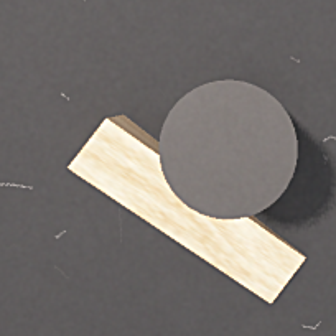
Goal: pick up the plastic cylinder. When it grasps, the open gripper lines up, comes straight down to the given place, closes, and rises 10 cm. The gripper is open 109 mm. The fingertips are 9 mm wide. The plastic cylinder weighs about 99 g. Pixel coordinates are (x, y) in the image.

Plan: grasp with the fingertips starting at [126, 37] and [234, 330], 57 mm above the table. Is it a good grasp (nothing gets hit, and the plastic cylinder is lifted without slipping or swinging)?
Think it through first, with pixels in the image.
Way in: clear.
The fingers overlap it by 20 mm from their tips.
They only catch its edge, so the first finger pushes it aside.
Answer: No.
